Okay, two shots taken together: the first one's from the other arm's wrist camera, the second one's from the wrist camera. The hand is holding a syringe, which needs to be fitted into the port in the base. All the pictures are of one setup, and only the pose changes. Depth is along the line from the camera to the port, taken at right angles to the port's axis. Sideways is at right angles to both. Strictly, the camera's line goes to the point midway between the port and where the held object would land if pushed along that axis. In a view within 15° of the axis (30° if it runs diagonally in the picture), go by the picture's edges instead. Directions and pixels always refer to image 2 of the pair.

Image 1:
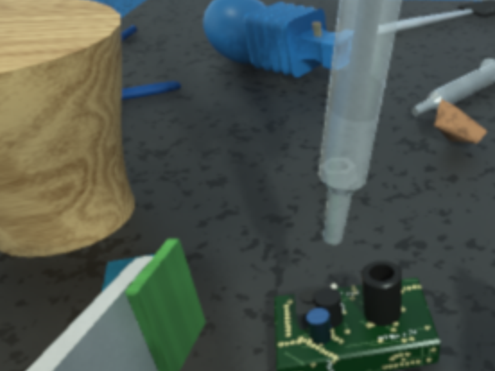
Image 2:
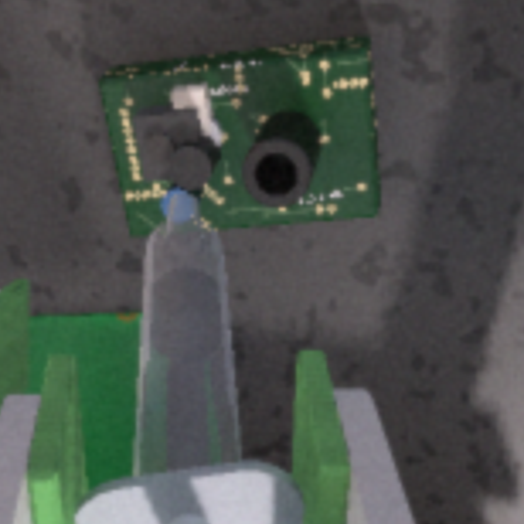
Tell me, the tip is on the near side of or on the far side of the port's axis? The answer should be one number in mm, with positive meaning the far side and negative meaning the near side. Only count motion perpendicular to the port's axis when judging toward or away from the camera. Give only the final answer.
5.9

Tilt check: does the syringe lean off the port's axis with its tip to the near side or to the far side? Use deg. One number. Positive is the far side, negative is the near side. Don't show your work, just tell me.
5.4
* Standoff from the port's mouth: 12.2 mm

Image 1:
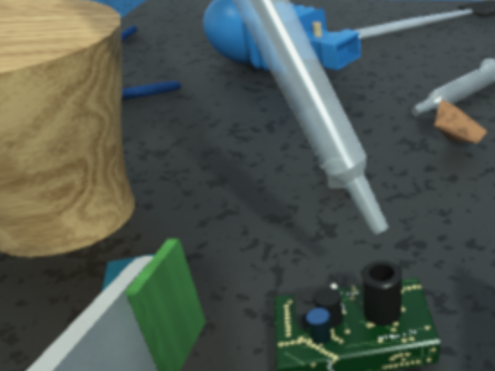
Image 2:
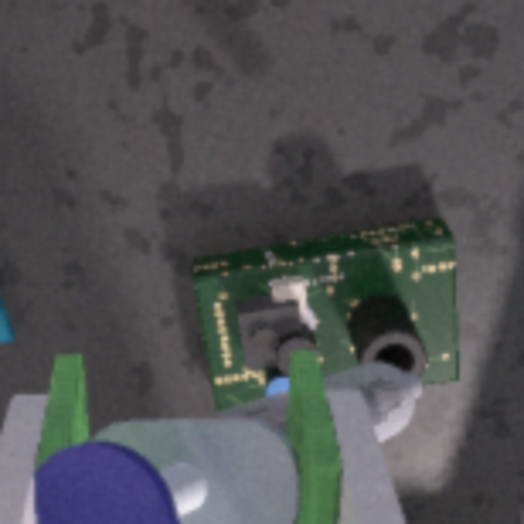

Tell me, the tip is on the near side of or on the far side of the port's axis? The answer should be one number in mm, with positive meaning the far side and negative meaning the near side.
-2.0

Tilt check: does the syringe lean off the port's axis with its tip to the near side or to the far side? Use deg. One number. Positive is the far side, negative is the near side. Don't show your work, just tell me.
28.9
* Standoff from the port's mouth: 11.9 mm

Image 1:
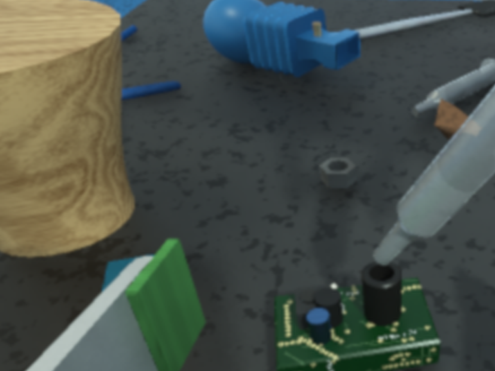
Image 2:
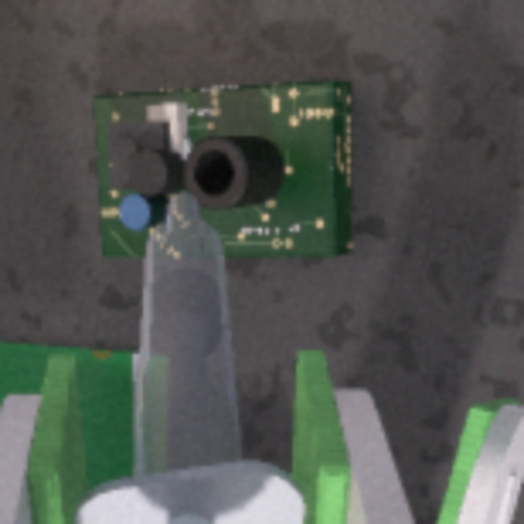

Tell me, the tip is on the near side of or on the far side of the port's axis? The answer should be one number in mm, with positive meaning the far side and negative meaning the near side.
0.9

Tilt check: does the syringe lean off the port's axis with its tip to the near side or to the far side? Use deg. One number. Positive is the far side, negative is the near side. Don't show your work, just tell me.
25.8
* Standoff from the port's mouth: 8.8 mm
